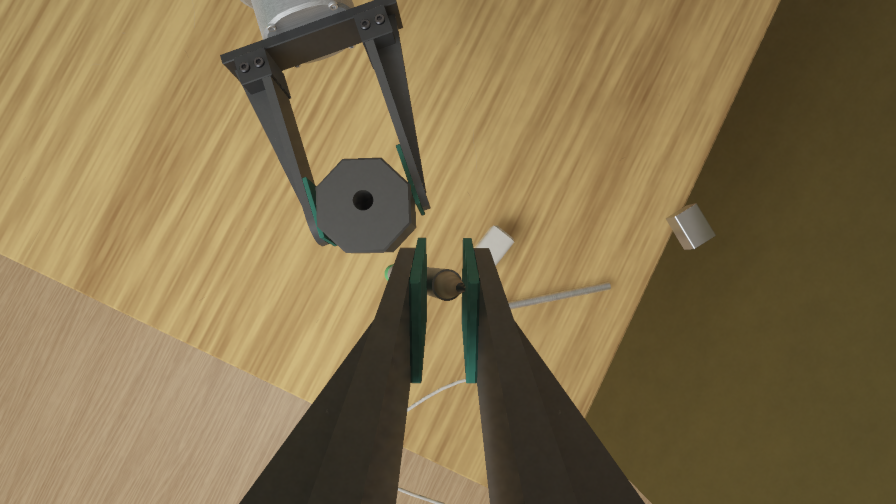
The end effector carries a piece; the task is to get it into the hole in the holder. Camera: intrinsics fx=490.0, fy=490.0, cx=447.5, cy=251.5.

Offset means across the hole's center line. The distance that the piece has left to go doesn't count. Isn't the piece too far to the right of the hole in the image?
Yes
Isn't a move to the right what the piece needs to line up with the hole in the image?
No
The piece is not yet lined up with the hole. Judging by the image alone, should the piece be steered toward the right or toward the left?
Toward the left
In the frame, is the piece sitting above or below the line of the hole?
Below
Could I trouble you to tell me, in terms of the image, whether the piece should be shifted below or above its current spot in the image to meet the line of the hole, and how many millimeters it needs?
Above, 34 mm
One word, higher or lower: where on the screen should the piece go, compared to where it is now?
higher
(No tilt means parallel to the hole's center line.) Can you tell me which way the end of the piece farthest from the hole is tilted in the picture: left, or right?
Right
